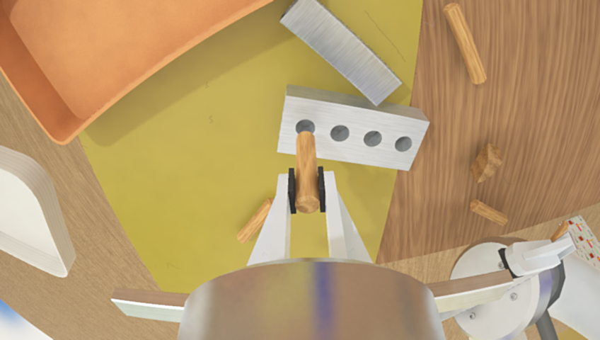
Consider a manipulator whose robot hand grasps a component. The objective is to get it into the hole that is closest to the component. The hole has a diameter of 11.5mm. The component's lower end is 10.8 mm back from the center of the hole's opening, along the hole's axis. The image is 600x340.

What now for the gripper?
It's lined up and straight, so push it straight in.
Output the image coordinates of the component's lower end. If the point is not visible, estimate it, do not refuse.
(305, 138)
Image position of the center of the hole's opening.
(305, 128)
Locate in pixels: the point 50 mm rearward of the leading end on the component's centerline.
(307, 202)
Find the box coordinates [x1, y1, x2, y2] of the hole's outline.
[295, 119, 315, 136]
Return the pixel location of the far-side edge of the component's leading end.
(305, 144)
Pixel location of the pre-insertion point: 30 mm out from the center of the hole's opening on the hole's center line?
(306, 158)
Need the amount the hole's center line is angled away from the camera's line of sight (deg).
30°
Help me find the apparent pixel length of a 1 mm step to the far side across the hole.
1.5
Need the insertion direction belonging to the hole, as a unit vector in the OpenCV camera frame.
[0.00, -0.61, 0.79]
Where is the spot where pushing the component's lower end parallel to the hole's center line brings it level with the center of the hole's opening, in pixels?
(305, 128)
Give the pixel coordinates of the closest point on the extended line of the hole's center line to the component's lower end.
(305, 138)
